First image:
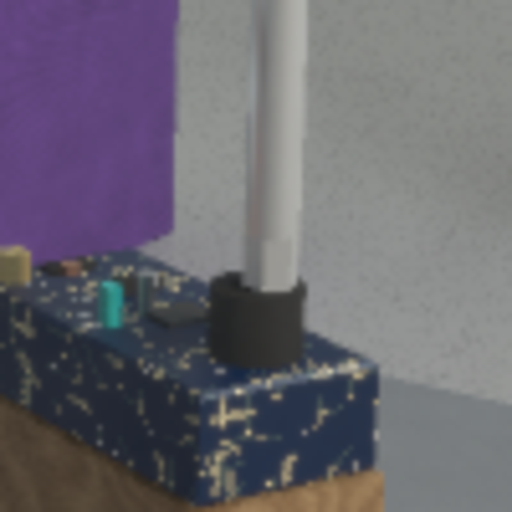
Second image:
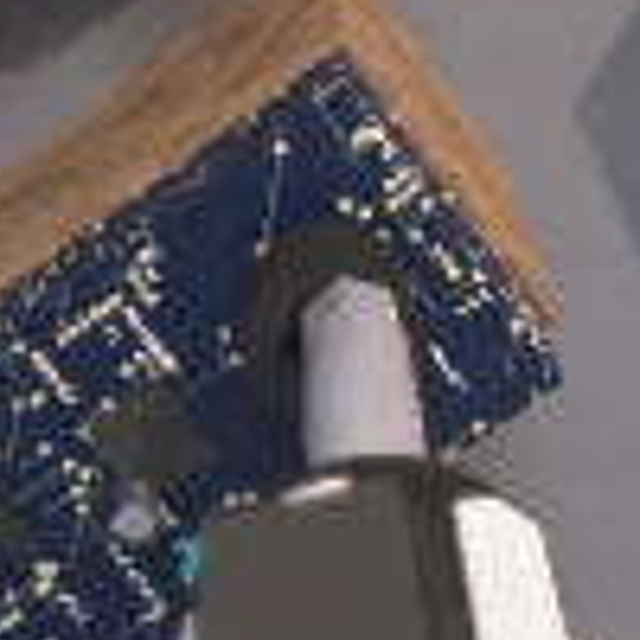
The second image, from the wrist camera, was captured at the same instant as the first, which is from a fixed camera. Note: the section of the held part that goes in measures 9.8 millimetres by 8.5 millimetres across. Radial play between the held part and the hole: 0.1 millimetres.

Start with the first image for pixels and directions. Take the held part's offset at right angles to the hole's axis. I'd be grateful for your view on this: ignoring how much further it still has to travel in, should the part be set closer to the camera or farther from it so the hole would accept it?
farther
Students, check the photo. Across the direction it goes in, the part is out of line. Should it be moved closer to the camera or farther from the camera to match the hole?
Farther
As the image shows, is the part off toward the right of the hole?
Yes
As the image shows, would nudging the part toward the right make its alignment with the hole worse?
Yes
